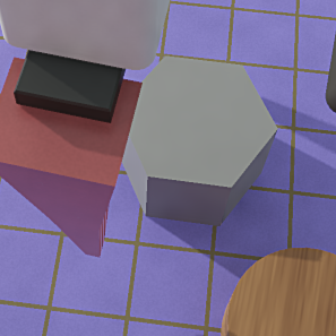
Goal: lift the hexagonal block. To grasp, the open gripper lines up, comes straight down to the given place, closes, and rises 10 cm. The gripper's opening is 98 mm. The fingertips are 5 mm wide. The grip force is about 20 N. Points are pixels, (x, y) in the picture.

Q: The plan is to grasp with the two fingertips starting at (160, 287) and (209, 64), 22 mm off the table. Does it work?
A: Yes.
